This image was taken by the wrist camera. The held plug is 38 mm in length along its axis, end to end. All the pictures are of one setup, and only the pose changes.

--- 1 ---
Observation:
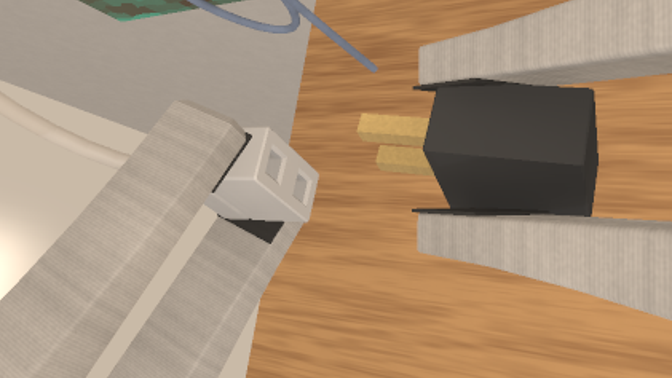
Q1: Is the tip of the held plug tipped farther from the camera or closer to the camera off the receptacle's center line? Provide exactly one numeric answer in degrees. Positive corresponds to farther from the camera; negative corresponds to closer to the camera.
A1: -5
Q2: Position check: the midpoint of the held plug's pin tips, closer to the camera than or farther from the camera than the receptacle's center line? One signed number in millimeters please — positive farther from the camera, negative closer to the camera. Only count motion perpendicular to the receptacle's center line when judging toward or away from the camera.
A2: -15
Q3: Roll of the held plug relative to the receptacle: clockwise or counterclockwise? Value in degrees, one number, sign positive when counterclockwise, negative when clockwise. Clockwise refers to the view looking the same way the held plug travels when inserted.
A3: -1
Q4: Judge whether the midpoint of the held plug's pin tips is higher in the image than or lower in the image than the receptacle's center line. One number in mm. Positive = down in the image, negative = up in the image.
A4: -7
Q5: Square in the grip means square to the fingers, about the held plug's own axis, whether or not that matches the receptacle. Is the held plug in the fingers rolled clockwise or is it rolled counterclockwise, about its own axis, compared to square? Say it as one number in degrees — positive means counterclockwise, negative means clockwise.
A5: -25
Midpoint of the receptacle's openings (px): (289, 176)
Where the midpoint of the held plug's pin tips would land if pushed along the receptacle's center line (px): (251, 144)

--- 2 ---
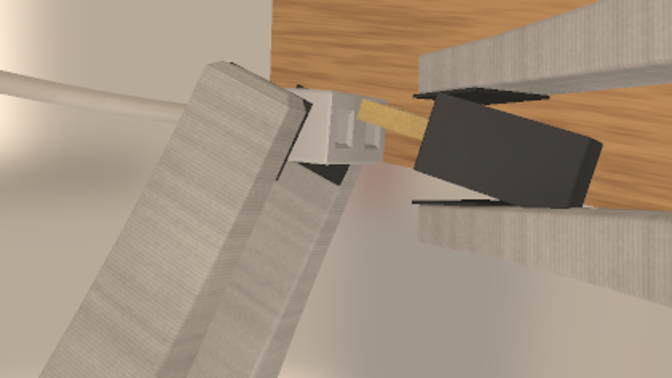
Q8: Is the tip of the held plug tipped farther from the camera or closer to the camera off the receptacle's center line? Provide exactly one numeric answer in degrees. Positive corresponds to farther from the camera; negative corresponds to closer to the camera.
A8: -3
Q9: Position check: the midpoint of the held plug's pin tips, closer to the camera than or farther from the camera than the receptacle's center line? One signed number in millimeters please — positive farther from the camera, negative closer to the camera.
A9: 4
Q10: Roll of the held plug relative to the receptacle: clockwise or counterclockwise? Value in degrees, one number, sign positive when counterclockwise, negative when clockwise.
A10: -2
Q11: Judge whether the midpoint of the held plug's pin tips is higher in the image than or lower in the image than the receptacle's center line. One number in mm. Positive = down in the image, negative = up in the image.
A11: -3
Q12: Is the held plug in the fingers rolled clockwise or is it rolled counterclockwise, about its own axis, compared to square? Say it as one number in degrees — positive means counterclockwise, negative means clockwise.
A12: 1
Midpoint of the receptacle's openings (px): (359, 129)
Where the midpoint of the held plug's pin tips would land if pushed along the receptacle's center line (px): (370, 111)

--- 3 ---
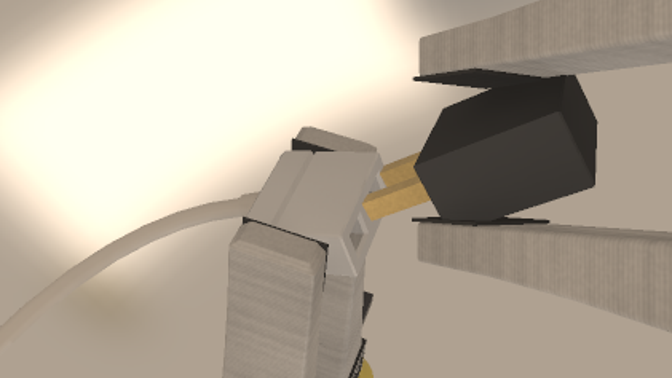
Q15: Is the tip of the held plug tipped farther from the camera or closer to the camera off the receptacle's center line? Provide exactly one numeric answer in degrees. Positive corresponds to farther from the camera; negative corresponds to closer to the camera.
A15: 4
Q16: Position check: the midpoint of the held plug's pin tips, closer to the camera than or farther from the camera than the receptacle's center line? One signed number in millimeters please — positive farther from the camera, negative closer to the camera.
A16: -14
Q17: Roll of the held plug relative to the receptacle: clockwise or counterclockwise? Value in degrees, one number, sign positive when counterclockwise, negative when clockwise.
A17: -16
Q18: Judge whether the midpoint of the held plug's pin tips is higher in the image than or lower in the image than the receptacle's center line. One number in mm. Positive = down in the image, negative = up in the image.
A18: -4
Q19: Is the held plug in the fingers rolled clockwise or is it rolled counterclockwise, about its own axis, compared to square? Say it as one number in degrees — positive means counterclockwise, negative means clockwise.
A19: 28
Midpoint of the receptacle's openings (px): (368, 213)
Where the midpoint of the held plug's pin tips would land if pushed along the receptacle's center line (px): (339, 190)

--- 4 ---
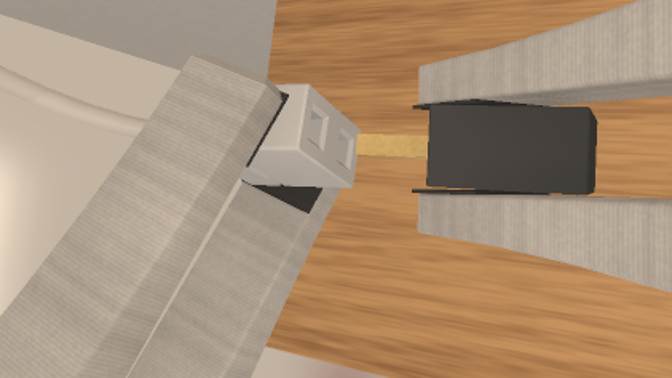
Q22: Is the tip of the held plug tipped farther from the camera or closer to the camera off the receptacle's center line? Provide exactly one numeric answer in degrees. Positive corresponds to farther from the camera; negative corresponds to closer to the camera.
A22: -4
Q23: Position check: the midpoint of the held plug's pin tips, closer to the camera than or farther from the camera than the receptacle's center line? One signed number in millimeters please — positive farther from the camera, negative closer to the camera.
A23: 2
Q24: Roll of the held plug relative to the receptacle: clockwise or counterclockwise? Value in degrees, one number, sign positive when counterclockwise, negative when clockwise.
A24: 16
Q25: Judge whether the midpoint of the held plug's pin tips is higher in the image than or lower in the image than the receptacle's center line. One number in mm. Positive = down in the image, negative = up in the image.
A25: 1
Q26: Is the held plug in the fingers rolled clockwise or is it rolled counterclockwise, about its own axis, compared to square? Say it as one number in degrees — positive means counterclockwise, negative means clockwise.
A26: 0
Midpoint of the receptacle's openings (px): (332, 138)
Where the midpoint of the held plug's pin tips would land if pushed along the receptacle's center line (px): (337, 145)

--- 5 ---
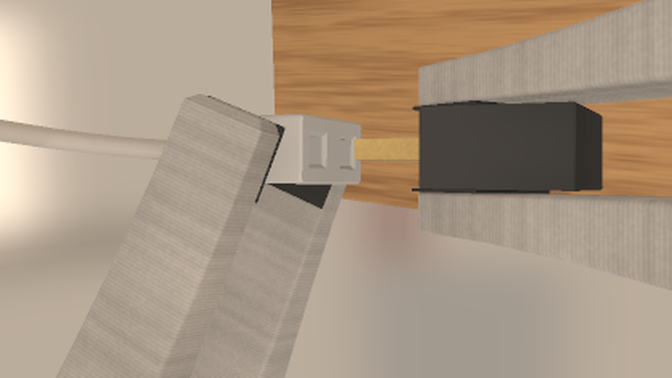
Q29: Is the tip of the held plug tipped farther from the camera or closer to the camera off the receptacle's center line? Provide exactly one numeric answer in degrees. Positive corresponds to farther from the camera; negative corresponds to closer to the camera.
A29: 0
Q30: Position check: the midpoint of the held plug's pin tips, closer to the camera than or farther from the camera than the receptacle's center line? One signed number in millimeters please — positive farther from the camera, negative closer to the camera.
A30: 0
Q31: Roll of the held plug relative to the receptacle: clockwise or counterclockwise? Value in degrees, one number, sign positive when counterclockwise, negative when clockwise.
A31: 0
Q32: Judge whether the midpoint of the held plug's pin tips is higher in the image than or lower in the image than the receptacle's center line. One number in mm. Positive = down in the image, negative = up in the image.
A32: 0
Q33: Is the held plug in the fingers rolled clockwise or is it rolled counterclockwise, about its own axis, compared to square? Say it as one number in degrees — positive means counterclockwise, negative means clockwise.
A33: 0
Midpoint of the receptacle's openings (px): (333, 151)
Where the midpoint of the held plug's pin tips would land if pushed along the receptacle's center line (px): (333, 151)

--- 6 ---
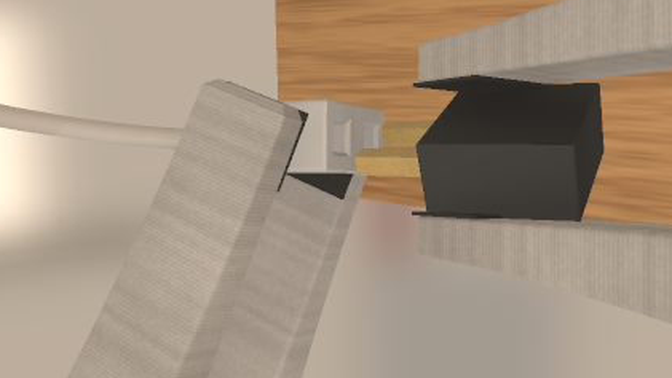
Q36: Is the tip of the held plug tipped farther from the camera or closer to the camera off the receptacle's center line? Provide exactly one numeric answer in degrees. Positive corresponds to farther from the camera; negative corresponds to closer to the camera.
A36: 0
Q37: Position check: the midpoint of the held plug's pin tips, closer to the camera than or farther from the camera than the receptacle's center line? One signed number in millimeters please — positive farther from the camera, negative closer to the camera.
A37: 3
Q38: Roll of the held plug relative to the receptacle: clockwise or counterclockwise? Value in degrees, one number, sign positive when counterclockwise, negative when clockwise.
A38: 28
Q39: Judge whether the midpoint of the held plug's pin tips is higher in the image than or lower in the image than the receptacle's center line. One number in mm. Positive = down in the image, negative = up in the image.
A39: 2
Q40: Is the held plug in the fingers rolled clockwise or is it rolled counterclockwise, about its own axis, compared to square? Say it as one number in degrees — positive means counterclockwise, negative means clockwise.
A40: 28
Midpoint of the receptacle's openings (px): (357, 138)
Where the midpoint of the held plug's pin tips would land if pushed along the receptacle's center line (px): (363, 147)

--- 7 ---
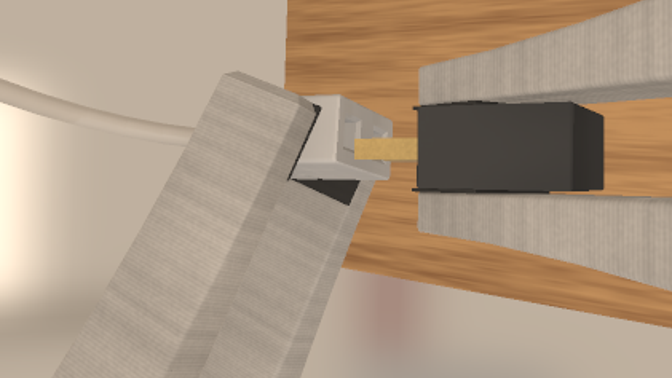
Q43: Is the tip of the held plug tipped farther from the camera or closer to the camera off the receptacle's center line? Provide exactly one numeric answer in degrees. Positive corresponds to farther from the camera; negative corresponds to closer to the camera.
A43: 1
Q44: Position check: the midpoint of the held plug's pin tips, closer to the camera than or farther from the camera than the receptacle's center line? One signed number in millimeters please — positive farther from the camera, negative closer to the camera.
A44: -2
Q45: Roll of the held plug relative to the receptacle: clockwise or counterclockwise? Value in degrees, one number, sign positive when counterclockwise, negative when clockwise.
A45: 7
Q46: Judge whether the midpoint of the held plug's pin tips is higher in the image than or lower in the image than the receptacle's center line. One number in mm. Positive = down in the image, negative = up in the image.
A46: 2
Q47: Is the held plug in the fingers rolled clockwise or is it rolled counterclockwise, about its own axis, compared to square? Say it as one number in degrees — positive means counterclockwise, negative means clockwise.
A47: 0
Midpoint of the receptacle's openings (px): (366, 139)
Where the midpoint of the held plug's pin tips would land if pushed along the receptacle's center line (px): (361, 150)

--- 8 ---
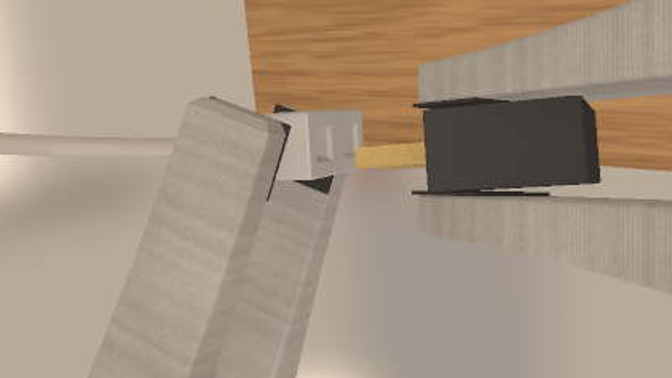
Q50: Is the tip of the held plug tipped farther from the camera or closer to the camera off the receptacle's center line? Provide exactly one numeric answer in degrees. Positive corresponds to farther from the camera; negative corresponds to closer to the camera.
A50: -3
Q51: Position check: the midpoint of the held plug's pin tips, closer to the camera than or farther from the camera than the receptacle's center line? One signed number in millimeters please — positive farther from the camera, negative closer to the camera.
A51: -4
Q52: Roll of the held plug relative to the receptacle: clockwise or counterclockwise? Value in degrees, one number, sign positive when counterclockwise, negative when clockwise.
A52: -6
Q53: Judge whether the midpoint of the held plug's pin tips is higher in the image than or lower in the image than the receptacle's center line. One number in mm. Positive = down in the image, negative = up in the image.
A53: 3
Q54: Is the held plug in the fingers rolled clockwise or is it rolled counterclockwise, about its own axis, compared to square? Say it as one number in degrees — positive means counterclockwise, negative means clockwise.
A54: 0
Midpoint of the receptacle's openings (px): (338, 142)
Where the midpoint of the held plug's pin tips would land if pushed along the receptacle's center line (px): (329, 160)
